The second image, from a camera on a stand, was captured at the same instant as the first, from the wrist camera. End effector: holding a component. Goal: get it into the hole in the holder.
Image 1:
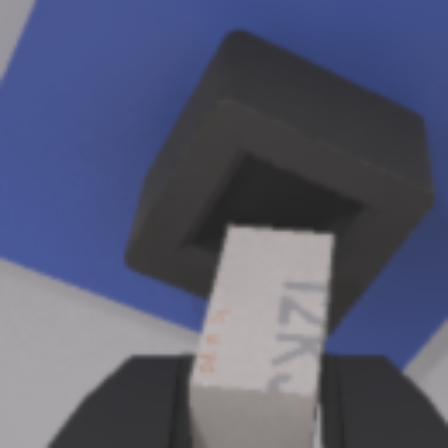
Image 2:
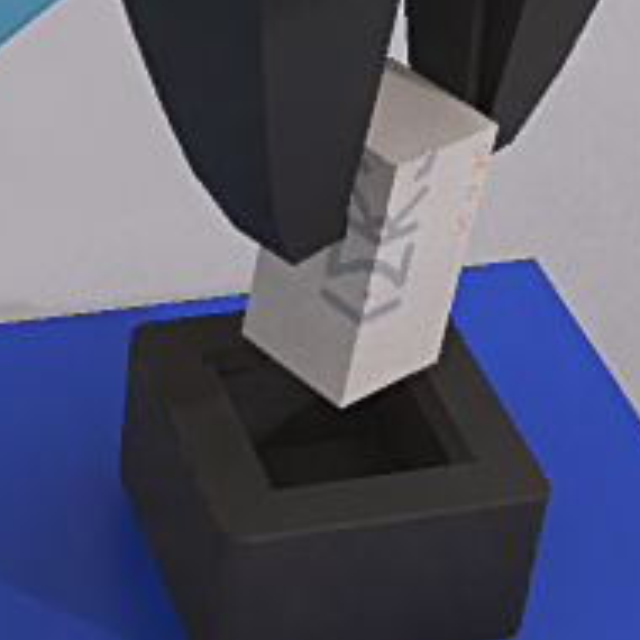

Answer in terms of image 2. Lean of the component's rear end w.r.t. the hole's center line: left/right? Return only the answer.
Right
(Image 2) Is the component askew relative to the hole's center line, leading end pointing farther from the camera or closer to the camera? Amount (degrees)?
Closer, 2 degrees
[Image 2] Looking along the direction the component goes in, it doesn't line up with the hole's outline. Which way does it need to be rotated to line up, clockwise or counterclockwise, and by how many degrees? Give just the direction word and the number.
clockwise 26
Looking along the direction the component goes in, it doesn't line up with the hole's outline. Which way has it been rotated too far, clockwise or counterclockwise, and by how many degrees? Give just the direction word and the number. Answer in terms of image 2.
counterclockwise 26
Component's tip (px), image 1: (279,270)
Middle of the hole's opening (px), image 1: (275,232)
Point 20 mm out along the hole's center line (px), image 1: (268,328)
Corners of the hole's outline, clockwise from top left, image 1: (246,160), (365,213), (302,297), (188,251)
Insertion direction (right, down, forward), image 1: [-0.01, -0.57, 0.82]
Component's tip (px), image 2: (339,347)
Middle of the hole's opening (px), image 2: (334,405)
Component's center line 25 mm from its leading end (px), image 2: (384,150)
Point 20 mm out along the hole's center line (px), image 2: (356,256)
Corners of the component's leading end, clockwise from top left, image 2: (241,333), (337,289), (436,361), (340,408)
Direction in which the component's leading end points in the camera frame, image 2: [-0.12, 0.80, 0.59]
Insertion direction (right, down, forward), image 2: [-0.05, 0.79, 0.61]
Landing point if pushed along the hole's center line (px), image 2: (329,410)
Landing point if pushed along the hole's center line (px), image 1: (282,231)
